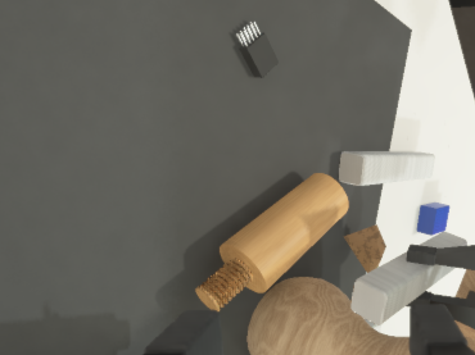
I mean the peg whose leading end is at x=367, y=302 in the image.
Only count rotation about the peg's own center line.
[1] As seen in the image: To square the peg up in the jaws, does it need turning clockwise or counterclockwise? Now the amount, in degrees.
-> 7° counterclockwise
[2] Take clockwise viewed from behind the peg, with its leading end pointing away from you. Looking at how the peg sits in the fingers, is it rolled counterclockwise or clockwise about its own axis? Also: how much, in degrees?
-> 7° counterclockwise
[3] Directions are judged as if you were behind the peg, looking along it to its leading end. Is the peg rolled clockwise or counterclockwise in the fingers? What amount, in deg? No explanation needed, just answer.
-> 7° counterclockwise
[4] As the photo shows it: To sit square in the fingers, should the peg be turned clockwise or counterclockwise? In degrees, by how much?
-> 7° counterclockwise
